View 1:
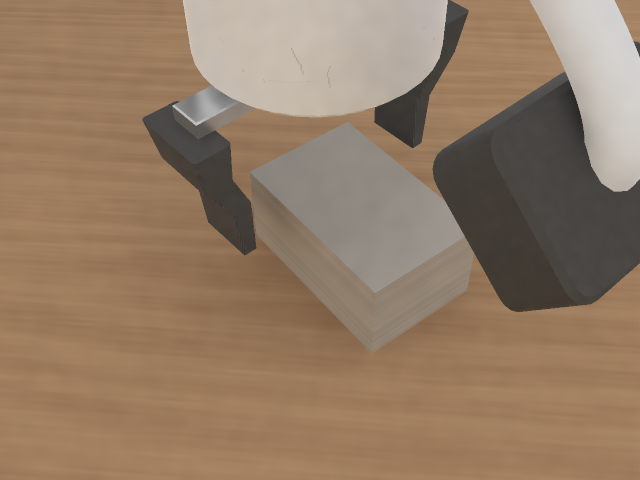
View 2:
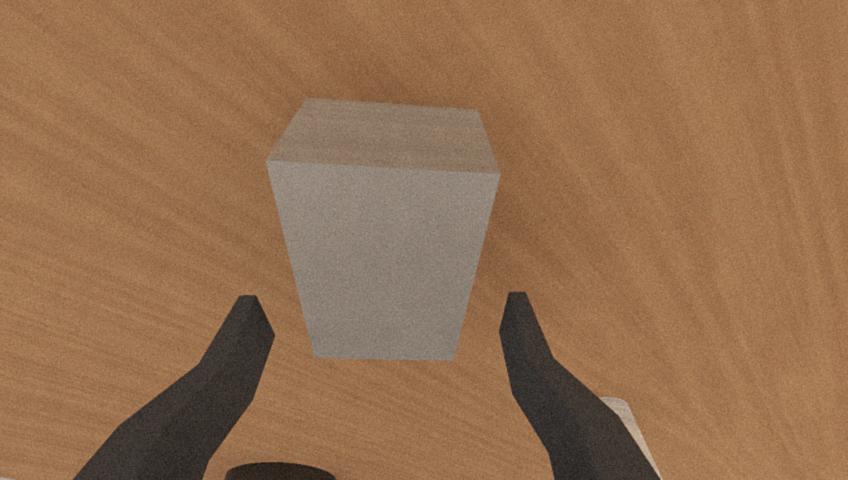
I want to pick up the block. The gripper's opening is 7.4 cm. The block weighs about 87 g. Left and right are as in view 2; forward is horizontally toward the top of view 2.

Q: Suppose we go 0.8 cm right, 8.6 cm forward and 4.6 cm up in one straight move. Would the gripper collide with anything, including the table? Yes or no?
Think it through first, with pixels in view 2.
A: Path of the gripper's tip: (385, 315) to (360, 28)
Height above the table: 2.4 cm to 7.0 cm
Nothing is in the way.
Answer: No
